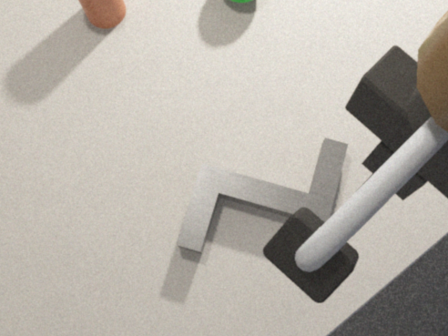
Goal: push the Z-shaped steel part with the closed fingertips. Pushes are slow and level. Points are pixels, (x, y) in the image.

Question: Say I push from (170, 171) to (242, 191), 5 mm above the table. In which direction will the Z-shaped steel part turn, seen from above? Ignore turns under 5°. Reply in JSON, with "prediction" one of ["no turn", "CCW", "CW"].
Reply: {"prediction": "no turn"}
